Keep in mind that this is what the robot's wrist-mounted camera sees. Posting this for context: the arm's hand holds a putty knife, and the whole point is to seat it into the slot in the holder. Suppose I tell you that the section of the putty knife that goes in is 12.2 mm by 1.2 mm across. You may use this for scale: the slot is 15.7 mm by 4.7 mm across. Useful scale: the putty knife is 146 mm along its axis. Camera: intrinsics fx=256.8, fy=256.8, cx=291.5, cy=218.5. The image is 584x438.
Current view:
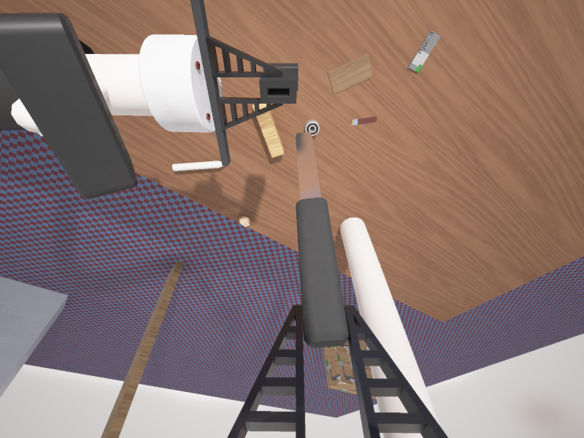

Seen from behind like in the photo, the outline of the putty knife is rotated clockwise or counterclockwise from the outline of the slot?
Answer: counterclockwise

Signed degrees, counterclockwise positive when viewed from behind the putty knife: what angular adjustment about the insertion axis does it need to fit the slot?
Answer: -6.6

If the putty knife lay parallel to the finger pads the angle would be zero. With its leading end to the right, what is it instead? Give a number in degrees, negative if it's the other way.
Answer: -2.5

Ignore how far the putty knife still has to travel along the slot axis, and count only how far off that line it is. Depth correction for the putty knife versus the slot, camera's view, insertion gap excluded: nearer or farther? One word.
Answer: nearer

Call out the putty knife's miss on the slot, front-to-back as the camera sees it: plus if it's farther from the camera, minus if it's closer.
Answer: +23.9 mm

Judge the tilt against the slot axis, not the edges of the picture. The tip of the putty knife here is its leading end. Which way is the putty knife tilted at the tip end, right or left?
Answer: Left

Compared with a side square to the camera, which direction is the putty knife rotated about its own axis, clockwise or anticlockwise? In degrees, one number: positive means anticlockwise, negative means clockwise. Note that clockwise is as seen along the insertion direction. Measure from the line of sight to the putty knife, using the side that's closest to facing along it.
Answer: -1.0

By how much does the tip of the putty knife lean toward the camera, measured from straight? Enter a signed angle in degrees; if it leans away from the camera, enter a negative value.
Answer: 11.5°

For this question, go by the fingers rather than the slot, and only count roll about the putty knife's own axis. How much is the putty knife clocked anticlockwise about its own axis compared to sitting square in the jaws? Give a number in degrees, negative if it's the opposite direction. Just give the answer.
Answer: 6.3
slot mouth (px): (278, 92)
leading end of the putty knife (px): (303, 132)
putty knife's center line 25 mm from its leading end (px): (305, 153)
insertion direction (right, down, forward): [0.01, -0.63, 0.77]
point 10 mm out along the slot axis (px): (277, 96)

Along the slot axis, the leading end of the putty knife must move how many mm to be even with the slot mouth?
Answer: Can't tell exactly when looking along the axis: roughly 0 to 22 mm. A side view would settle it.
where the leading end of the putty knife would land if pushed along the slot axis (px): (303, 126)
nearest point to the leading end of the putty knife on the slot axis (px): (277, 97)
